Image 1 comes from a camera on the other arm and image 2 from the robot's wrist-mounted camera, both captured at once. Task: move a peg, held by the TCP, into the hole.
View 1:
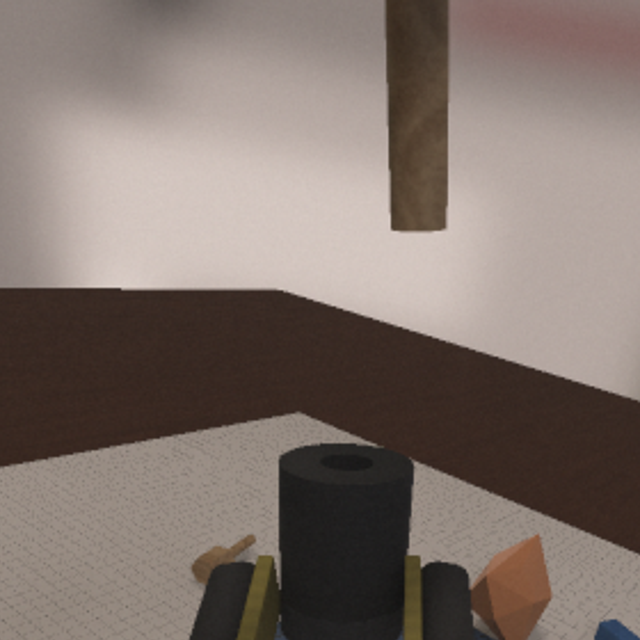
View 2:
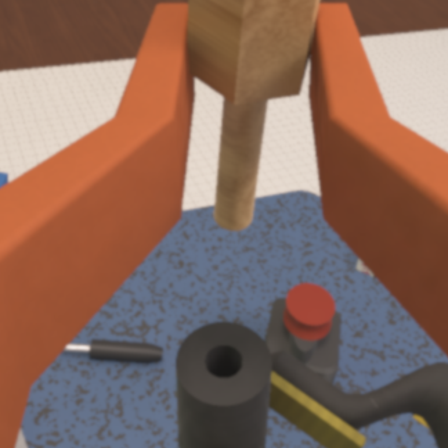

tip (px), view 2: (233, 215)
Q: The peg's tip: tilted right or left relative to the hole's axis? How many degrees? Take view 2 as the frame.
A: 3° left
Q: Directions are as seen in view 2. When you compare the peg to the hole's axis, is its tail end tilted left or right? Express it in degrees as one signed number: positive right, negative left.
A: 3
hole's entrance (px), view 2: (223, 361)
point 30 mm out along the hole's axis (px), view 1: (354, 227)
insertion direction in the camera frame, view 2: [-0.03, 0.85, 0.53]
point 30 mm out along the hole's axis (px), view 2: (226, 251)
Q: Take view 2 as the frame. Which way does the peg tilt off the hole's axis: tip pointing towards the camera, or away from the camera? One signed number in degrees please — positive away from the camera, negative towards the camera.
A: 7
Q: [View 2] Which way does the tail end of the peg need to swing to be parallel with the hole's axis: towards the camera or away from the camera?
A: away
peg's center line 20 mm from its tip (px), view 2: (241, 137)
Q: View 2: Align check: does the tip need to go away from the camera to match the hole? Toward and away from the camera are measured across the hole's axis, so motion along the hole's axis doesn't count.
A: no
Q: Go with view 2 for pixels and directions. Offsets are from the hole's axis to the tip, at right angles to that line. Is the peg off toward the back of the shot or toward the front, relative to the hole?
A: Toward the back
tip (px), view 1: (418, 228)
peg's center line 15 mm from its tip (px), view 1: (417, 87)
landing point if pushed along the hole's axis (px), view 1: (403, 458)
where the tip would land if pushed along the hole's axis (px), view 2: (229, 325)
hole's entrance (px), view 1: (347, 462)
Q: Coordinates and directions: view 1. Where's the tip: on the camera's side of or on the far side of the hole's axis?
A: far side
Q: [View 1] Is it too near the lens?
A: No
